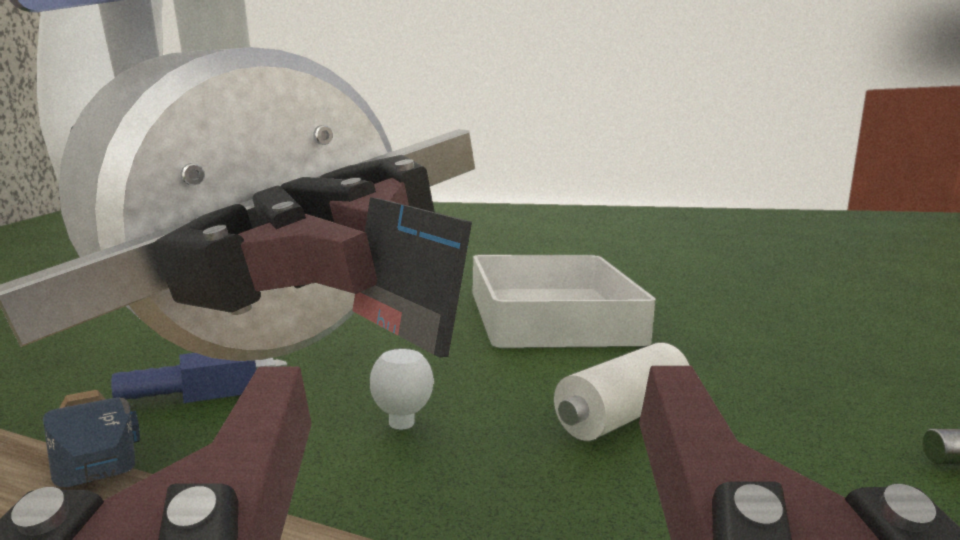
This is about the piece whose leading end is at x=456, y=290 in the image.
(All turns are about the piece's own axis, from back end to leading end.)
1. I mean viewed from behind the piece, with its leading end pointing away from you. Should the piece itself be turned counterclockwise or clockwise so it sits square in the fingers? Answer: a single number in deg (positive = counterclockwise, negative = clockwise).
-25.2
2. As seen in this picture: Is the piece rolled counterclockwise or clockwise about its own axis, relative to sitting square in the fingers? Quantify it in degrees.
Clockwise, 25.2°
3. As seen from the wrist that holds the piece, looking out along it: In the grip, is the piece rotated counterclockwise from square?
Yes
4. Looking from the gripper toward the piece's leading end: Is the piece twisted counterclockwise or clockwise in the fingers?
Counterclockwise
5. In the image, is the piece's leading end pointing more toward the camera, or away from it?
Toward
